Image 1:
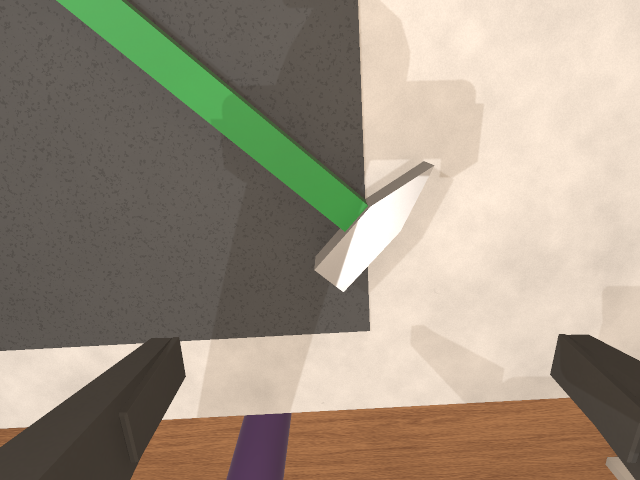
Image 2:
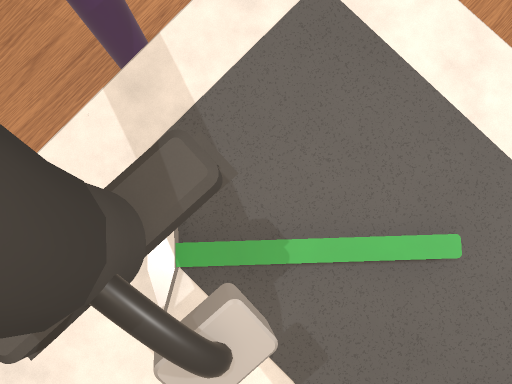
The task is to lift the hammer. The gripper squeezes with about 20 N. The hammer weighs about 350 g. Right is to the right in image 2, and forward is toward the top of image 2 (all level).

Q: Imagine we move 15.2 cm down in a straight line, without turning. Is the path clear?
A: No
